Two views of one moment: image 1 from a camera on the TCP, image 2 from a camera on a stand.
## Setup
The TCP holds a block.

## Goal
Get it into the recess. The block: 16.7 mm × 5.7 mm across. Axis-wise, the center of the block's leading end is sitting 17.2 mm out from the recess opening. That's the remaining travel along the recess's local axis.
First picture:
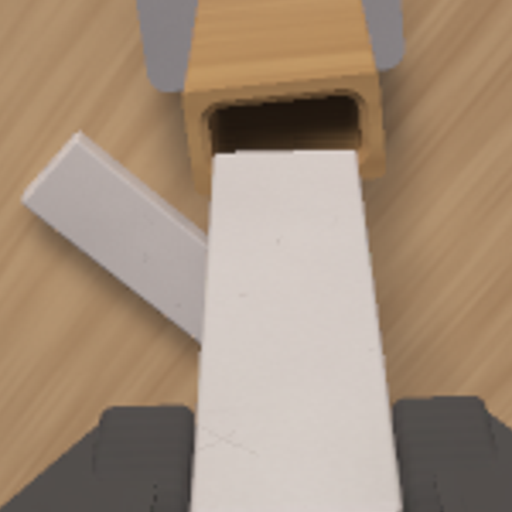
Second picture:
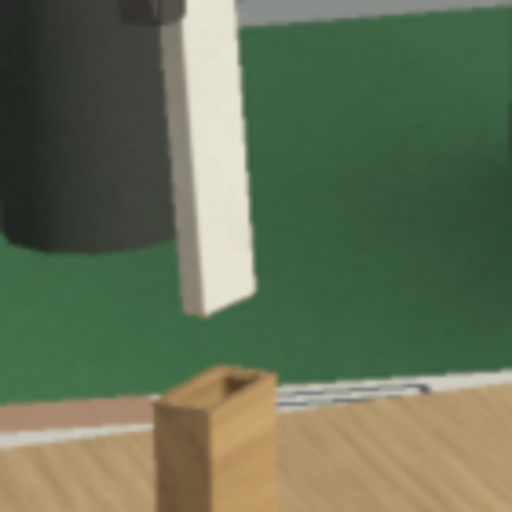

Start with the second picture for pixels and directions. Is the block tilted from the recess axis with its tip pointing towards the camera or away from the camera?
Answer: Towards

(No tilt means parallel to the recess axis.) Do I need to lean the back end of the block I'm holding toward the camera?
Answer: Yes.

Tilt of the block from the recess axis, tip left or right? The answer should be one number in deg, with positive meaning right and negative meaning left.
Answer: 3

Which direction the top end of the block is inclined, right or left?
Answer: It is inclined to the left.
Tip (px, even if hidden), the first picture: [285, 171]
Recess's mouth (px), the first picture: [285, 135]
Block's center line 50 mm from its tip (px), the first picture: [292, 396]
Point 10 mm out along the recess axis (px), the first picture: [286, 162]
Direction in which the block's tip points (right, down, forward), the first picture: [-0.02, -0.52, 0.85]
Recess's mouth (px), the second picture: [214, 387]
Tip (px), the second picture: [219, 304]
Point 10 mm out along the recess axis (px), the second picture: [213, 339]
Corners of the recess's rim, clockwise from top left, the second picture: [170, 399], [221, 370], [258, 376], [206, 405]
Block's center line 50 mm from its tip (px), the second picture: [199, 46]
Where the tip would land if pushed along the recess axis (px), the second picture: [220, 388]
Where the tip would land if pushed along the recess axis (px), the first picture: [284, 124]

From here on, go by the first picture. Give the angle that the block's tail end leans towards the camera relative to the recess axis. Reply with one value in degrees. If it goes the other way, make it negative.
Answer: -4

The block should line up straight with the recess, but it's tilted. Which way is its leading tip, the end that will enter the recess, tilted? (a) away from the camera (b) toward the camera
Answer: b
